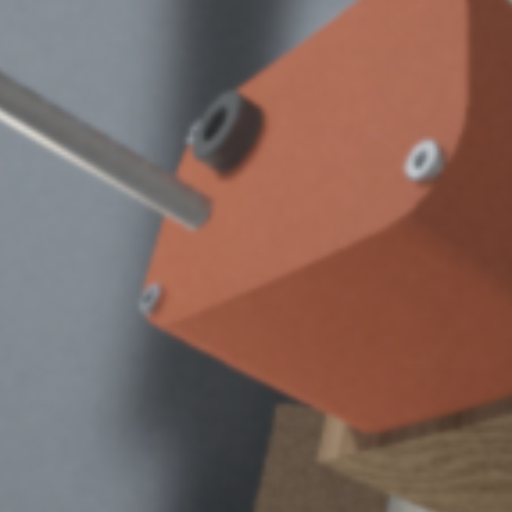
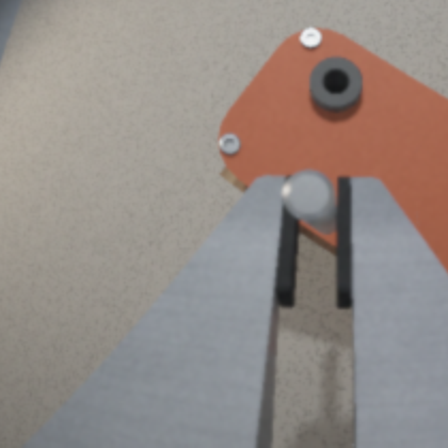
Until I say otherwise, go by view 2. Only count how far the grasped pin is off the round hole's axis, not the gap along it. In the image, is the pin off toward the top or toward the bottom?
Bottom

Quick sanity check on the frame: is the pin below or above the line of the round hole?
Below

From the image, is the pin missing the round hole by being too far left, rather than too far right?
Yes
